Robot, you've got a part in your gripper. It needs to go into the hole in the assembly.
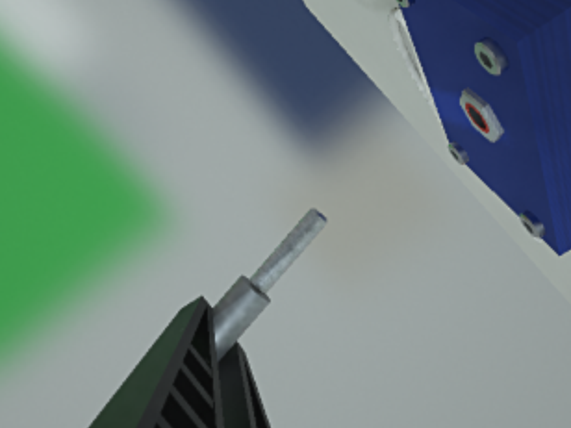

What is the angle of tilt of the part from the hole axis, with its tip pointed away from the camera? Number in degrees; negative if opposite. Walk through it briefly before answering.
If it were straight, the part would be seen about 90° from end-on
It's seen about 90° from end-on
Its tail end leans 90 - 90 = 0°
Answer: 0

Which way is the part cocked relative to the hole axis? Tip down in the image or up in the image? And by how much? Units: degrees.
Up, 16 degrees

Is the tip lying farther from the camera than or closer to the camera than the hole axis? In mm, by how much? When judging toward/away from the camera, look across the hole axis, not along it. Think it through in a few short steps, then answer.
Tip at (321,213), hole at (476,117)
Gap along the axis ≈ 31.3 mm
Pushed straight in, it lands at (474,113)
Its miss has a component of 0.7 px closer to the camera
Scale that way ≈ 1.69 px/mm
Offset = 0.7 / 1.69 = 0.4 mm
Answer: Closer, 0.4 mm

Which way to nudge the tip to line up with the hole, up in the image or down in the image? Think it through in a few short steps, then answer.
Tip at (321,213), hole at (476,117)
Gap along the axis ≈ 31.3 mm
Pushed straight in, it lands at (474,113)
Its miss has a component of 4.6 px up in the image
Scale that way ≈ 5.86 px/mm
Offset = 4.6 / 5.86 = 0.8 mm
Answer: Down
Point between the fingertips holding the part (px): (213,330)
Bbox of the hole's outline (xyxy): [468, 106, 485, 129]
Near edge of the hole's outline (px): (480,115)
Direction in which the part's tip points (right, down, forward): [0.64, -0.76, -0.08]
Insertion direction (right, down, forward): [0.82, -0.55, -0.13]
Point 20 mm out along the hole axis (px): (377,182)
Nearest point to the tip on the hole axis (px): (323,217)
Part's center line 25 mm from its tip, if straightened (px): (206,287)
